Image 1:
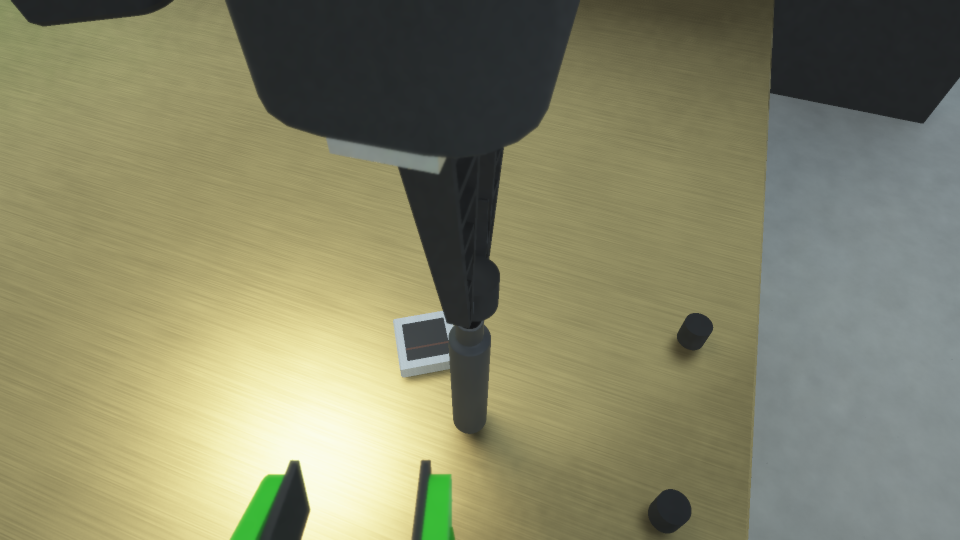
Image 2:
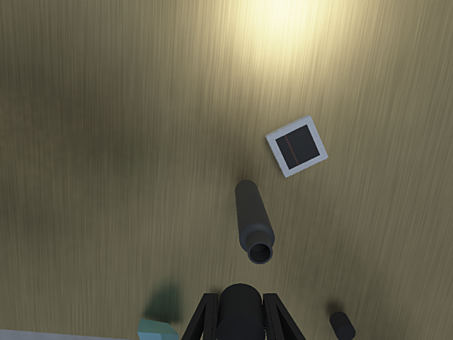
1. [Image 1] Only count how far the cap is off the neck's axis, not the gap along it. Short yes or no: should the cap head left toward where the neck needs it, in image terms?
Yes

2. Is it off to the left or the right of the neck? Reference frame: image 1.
right

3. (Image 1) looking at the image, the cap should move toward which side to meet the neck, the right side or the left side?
the left side

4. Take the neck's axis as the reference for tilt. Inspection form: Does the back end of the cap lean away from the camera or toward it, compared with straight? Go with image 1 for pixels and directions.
The back end leans 2.5° toward the camera.

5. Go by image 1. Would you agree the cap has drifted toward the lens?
Yes

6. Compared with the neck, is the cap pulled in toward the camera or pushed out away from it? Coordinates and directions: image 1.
Pulled in
